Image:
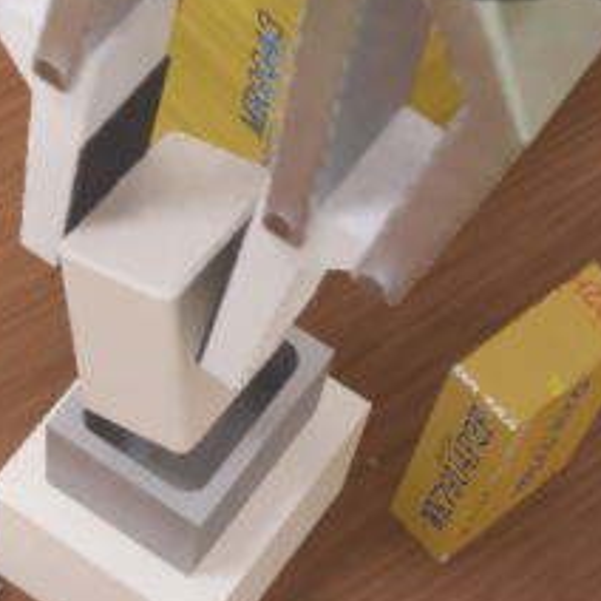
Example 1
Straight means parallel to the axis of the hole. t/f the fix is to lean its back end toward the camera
true
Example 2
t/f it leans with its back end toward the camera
false
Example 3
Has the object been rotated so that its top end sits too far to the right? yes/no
no
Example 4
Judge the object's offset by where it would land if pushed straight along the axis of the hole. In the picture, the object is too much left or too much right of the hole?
Too much left
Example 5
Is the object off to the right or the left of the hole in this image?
The left
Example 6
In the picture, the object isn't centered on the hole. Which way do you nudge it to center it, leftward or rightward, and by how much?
Rightward, 1.7 mm
